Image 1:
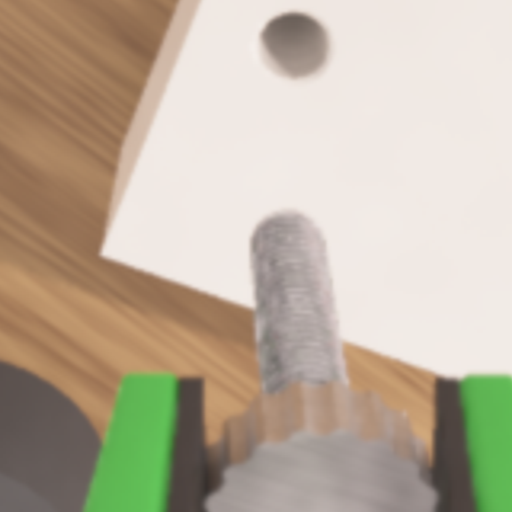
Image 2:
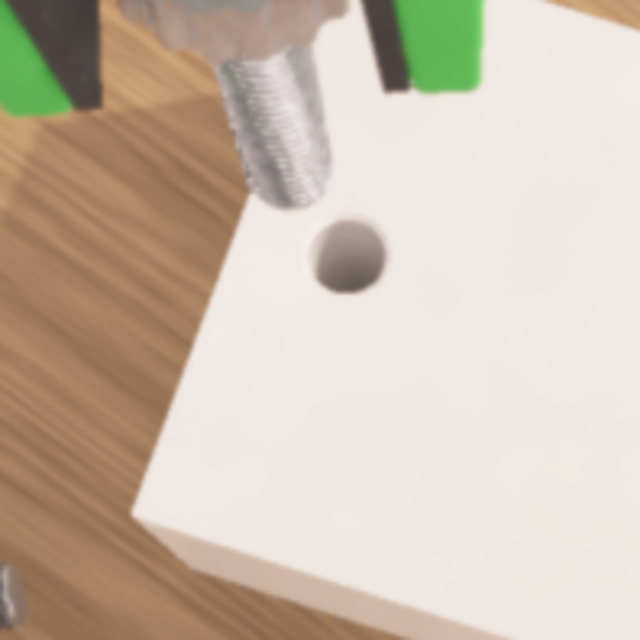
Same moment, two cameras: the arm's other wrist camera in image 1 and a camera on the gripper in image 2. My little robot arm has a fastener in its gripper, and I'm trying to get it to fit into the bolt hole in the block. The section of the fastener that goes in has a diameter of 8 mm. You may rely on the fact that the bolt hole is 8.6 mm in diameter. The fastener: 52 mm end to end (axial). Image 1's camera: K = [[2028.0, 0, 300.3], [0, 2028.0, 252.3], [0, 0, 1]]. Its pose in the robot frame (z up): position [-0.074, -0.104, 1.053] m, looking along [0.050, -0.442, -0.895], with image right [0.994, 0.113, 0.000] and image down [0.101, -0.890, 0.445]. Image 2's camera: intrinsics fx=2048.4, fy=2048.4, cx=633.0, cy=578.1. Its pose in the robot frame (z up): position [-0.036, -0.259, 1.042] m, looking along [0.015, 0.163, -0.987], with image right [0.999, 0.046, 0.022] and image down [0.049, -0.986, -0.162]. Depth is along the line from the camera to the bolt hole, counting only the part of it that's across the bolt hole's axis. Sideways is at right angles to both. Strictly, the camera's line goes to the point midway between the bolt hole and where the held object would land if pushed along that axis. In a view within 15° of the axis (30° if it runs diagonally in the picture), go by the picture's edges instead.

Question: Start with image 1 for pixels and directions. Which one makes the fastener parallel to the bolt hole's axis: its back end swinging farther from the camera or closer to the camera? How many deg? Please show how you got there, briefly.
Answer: Tip at [287, 242]
30 mm back along its center line: [304, 389]
If it were straight, that would be at [285, 390]
The difference has a component of 0.6 px closer to the camera
At about 9.71 px/mm, that's 0.6 / 9.71 = 0.1 mm
Its back end leans asin(0.1 / 30) = 0° that way
Answer: 0°

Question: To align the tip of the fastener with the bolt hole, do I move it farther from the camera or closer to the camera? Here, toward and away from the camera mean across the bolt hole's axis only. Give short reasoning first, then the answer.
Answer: Image 1: tip at [287, 242], bolt hole at [293, 47]
Image 2: tip at [290, 171], bolt hole at [346, 255]
Let g be the gap along the axis, d the offset away from image 1's camera, and s the offset to the right in image 1
s ≈ -0.4 mm
In image 1 it looks 19.8 mm out along the axis: 0.35 g + 0.94 d = 19.8
In image 2 it looks 8.5 mm out along the axis: 0.33 g - 0.9 d - 0.28 s = 8.5
Solving: g = 41.1 mm, d = 5.8 mm
Answer: closer

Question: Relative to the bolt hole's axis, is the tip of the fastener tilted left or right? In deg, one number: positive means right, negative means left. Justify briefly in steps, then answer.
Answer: Tip at [287, 242]
30 mm back along its center line: [304, 389]
If it were straight, that would be at [285, 390]
The difference has a component of 19.6 px right
At about 11.22 px/mm, that's 19.6 / 11.22 = 1.7 mm
Its back end leans asin(1.7 / 30) = 3° that way, so its tip points left
Answer: -3

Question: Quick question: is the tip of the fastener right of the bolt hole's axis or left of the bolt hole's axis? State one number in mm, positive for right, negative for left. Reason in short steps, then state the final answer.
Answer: Tip at [287, 242], bolt hole at [293, 47]
Gap along the axis ≈ 40.9 mm
Pushed straight in, it lands at [289, 92]
Its miss has a component of 3.3 px left
Scale that way ≈ 8.35 px/mm
Offset = 3.3 / 8.35 = 0.4 mm
Answer: -0.4
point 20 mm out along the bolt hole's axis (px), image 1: [292, 111]
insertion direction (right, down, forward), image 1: [0.00, -0.45, 0.90]
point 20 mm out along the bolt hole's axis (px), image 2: [322, 191]
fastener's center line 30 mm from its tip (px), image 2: [256, 26]
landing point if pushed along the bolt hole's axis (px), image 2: [344, 306]
